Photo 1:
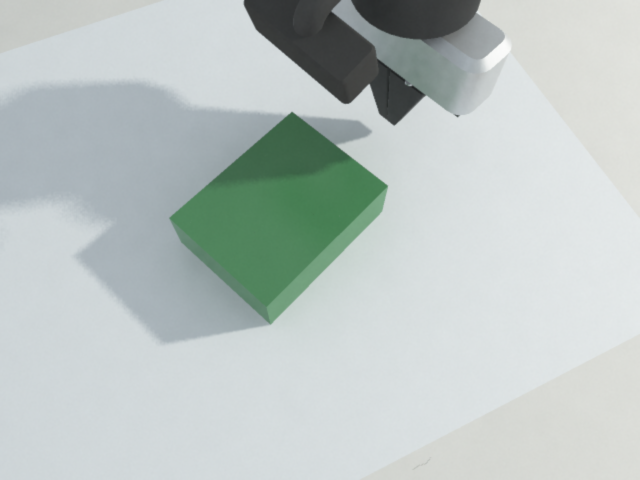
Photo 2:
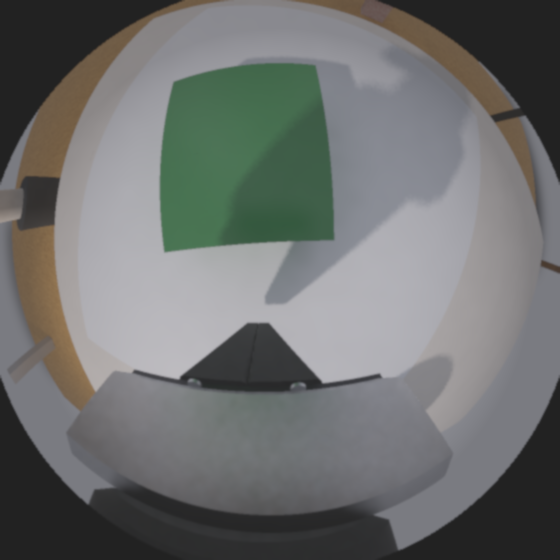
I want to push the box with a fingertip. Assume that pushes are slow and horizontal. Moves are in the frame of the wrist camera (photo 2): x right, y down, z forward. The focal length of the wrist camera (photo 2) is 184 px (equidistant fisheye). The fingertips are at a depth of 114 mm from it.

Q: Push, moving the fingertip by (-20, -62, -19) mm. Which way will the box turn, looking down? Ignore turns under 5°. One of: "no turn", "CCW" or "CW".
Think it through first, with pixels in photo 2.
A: The push goes from (258, 325) to (218, 220).
In photo 2, it goes mostly up.
The center of mass is at (244, 147). Projected to the push's height, it's at (245, 152).
The push's line passes left of the center of mass.
Pushing up, left of the center of mass, turns it clockwise.
Answer: CW

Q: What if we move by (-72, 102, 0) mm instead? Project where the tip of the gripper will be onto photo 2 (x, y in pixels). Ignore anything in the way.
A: (185, 425)

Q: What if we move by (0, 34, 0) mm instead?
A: (259, 373)

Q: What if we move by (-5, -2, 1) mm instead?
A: (251, 321)
